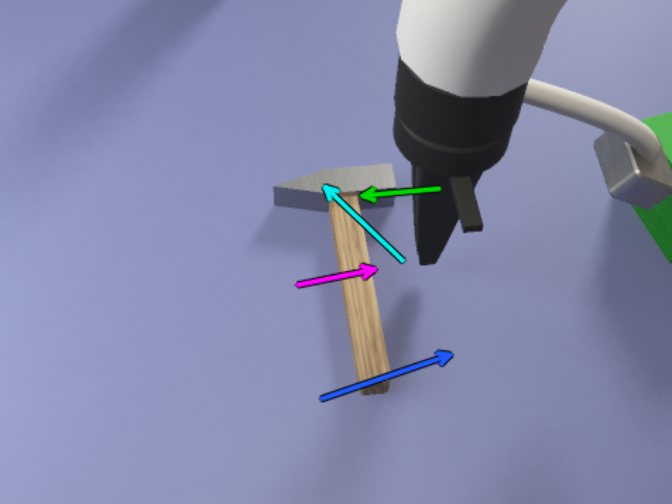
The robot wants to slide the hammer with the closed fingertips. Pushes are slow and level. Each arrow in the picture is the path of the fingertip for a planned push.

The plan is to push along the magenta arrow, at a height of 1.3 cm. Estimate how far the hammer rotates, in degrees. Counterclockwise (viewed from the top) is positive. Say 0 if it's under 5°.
22

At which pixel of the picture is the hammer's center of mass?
(346, 199)

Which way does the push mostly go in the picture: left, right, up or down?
right
